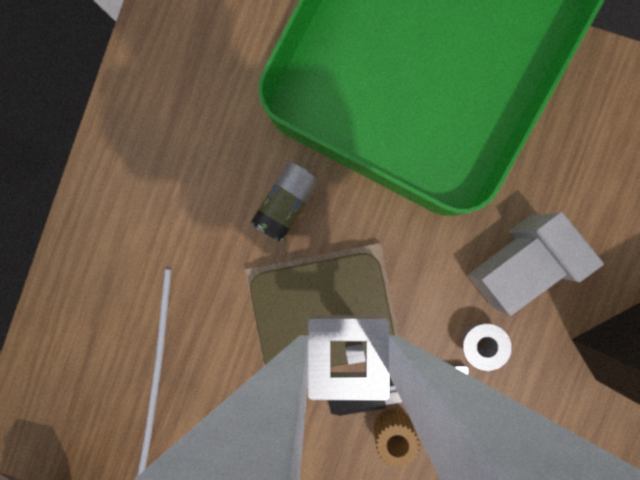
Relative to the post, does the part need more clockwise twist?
No.
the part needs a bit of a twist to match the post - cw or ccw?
ccw
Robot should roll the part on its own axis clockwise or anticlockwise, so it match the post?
anticlockwise
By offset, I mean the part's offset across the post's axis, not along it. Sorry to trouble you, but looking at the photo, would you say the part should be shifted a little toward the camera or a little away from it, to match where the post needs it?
away
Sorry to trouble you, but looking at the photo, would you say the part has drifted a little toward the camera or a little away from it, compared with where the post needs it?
toward
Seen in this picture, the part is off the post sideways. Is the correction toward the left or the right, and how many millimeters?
Toward the right, 4 mm
